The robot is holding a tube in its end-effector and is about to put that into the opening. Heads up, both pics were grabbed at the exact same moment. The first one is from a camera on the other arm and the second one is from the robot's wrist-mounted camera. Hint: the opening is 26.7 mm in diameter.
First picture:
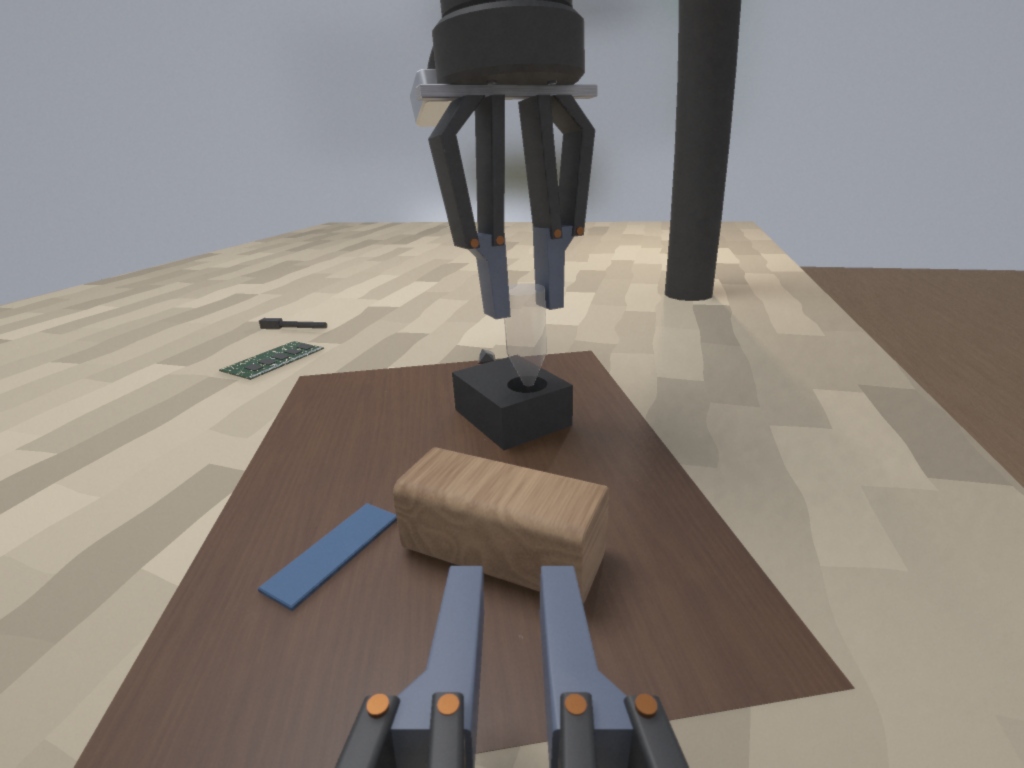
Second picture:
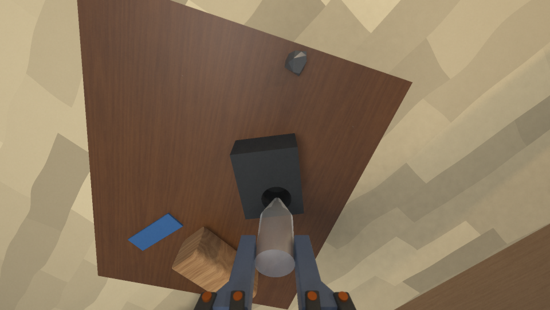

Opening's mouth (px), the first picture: (527, 384)
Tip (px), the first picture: (528, 384)
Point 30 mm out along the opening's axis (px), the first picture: (525, 341)
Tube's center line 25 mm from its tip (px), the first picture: (526, 348)
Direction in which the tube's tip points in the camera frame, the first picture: [0.07, 0.90, 0.44]
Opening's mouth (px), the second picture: (276, 199)
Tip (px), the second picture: (277, 200)
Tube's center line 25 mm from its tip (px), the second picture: (276, 220)
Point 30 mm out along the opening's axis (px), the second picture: (276, 223)
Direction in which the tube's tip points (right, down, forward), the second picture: [0.03, -0.45, 0.89]
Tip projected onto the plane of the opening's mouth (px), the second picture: (277, 200)
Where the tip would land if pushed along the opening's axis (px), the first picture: (528, 384)
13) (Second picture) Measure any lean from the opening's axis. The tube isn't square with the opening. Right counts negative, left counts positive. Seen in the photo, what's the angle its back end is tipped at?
2.0°
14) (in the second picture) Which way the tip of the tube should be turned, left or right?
It should be turned to the left.
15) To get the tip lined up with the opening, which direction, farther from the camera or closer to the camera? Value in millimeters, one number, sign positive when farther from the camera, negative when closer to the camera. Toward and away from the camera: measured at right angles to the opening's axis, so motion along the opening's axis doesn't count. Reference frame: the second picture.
-1
